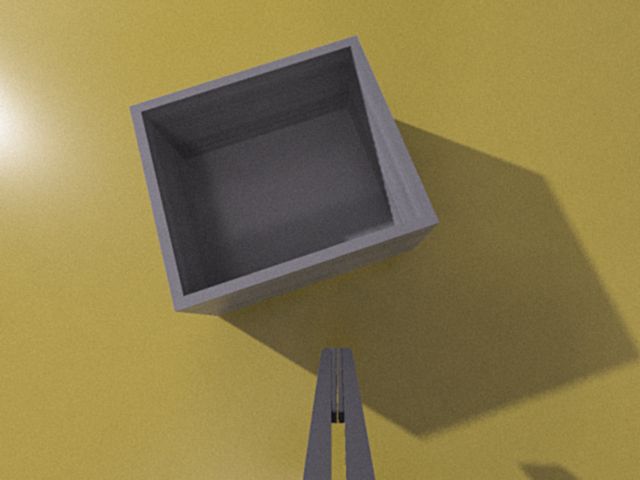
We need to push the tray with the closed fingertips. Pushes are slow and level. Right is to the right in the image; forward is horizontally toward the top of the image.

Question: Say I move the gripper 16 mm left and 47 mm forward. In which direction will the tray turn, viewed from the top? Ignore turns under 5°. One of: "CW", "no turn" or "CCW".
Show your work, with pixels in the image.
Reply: The push goes from (336, 353) to (292, 219).
In the image, it goes mostly up.
The center of mass is at (284, 188). Projected to the push's height, it's at (276, 166).
The push's line passes through the center of mass.
Pushing up, through the center of mass, slides it with almost no turn.
Answer: no turn

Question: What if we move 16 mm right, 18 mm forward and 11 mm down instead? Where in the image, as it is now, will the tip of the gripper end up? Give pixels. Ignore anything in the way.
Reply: (378, 301)

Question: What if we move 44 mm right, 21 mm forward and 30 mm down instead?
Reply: (439, 297)

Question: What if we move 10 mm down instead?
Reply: (336, 351)

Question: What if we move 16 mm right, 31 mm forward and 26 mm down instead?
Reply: (372, 273)

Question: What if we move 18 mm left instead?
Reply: (283, 353)
